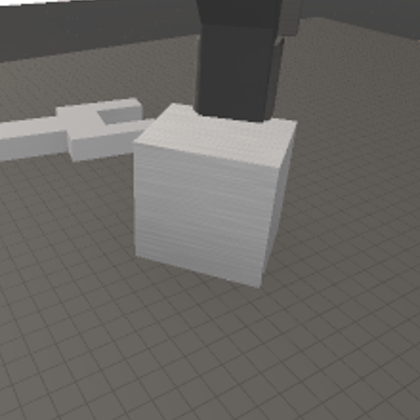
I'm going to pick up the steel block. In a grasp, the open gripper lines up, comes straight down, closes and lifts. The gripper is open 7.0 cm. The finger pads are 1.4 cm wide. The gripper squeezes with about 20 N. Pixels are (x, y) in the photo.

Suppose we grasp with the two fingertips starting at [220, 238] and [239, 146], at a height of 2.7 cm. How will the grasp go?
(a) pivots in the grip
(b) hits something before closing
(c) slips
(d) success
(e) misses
d
